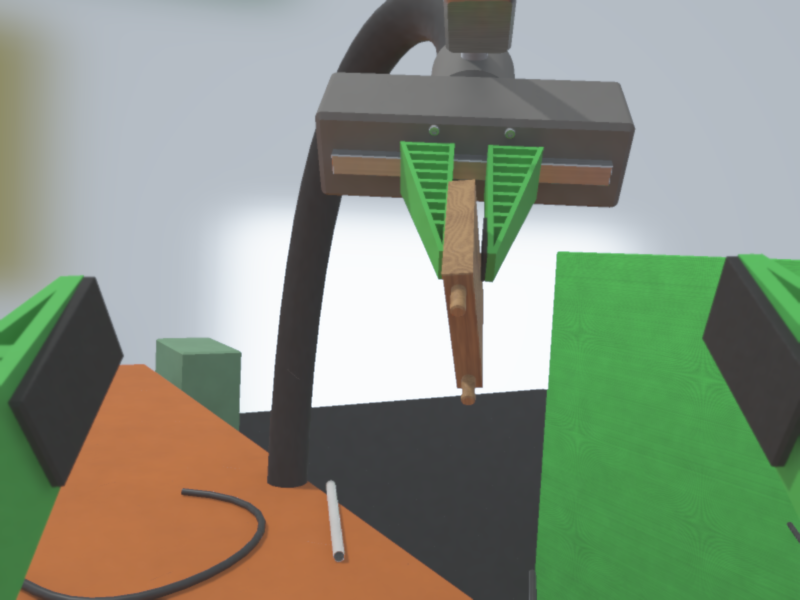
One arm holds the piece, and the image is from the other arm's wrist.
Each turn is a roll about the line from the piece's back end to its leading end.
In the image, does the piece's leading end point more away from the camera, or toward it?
toward

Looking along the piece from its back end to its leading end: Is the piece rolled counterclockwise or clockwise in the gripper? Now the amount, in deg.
clockwise, 8 deg

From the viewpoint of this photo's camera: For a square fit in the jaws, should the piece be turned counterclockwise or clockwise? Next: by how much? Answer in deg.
clockwise, 8 deg

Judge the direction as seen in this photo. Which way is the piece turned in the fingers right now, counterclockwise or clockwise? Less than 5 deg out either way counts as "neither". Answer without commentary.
counterclockwise
